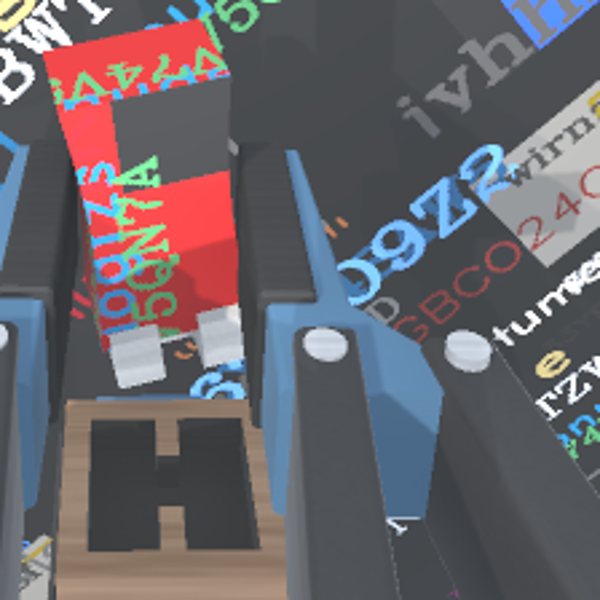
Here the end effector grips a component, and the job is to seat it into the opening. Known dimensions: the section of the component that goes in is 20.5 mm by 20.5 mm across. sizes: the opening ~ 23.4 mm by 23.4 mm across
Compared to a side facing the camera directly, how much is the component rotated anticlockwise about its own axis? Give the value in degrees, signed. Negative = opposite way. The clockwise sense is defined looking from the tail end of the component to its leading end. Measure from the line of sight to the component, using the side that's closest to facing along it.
7
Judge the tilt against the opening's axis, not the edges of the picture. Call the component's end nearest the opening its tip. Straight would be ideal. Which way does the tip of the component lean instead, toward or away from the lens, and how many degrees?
Away from the lens, 6°
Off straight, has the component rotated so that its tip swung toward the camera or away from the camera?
Away from the camera
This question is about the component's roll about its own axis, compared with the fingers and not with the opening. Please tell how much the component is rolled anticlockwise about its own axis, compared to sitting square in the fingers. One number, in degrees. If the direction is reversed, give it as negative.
13
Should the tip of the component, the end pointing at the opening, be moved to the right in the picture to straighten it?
No
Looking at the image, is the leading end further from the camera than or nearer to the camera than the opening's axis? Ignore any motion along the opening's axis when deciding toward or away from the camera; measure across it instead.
further
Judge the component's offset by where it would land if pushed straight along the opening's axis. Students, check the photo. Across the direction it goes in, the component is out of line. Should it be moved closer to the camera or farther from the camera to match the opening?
Closer
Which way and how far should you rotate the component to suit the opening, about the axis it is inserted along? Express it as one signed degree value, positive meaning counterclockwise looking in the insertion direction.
-11°
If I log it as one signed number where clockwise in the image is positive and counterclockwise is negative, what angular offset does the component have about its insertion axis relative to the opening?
-11°
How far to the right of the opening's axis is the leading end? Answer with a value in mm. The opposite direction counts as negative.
0
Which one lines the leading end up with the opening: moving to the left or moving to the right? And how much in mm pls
0 mm
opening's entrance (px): (169, 479)
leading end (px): (170, 326)
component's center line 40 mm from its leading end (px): (140, 119)
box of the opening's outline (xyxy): [86, 418, 258, 551]
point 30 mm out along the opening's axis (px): (172, 311)
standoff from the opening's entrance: 10 mm
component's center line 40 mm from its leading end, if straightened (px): (173, 103)
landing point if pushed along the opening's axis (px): (169, 378)
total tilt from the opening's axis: 9°
